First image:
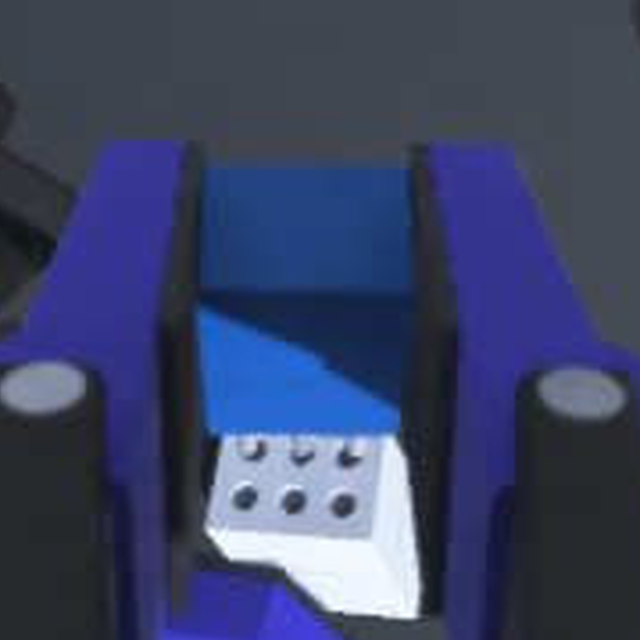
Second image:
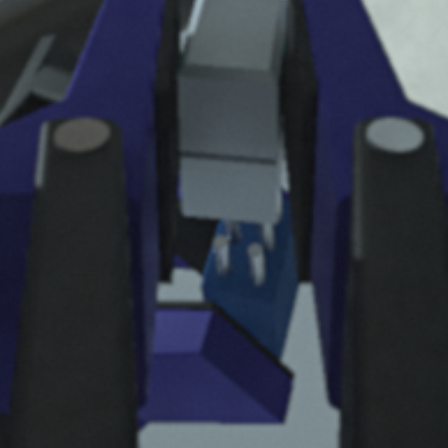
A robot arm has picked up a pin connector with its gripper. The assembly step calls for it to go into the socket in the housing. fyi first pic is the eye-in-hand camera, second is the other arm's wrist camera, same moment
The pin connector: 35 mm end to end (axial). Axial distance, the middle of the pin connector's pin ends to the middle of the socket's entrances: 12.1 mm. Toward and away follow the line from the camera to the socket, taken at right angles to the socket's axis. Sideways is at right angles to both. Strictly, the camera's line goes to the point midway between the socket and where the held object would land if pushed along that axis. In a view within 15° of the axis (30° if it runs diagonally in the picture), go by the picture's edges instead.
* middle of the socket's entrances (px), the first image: (296, 475)
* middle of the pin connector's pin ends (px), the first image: (301, 419)
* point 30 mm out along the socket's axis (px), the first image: (208, 336)
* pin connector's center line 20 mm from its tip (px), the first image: (304, 319)
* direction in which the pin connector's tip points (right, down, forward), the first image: [0.00, 0.61, 0.79]
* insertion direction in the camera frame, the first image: [0.26, 0.61, 0.75]
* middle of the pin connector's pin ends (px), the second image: (247, 213)
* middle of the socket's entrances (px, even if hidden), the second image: (238, 170)
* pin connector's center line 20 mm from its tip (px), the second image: (254, 274)
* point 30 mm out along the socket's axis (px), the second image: (240, 315)
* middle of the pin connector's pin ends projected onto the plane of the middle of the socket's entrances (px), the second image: (246, 151)
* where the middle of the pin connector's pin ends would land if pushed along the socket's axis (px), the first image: (331, 471)
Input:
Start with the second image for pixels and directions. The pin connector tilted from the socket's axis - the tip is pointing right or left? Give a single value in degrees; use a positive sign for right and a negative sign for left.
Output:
-3
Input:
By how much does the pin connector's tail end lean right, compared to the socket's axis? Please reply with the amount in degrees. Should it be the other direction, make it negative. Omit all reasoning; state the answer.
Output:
+3
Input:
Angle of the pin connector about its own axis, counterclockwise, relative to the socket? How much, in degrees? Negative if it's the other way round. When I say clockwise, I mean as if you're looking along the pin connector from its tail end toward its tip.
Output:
+9
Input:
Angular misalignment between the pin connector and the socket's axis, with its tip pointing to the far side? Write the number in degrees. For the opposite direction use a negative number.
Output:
-15
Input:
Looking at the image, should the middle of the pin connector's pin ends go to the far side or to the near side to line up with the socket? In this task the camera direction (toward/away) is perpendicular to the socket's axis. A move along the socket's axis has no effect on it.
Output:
near side
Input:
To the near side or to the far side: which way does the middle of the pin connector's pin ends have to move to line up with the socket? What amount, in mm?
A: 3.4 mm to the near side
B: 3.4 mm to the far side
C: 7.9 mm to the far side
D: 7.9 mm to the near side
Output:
A
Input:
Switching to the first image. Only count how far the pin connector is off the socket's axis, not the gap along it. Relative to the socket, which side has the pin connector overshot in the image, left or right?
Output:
Right
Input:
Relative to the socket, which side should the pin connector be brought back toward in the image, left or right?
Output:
Left
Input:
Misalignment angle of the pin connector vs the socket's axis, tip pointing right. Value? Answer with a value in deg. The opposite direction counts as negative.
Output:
-12
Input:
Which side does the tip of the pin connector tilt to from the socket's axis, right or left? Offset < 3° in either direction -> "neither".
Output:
left
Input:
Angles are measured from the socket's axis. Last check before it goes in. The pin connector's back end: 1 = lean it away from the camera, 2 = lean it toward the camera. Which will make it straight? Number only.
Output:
1
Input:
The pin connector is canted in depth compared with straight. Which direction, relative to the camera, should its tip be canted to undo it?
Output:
Toward the camera
